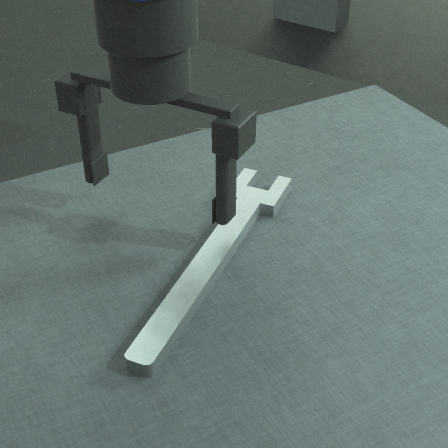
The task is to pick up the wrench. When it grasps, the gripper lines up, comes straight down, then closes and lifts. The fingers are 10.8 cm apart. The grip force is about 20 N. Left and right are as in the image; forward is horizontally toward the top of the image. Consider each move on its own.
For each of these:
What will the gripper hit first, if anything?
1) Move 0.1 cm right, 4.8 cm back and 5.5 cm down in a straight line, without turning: The wrench
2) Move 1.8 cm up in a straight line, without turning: Nothing
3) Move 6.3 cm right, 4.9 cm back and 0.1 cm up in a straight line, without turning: Nothing
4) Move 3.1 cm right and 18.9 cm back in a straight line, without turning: Nothing
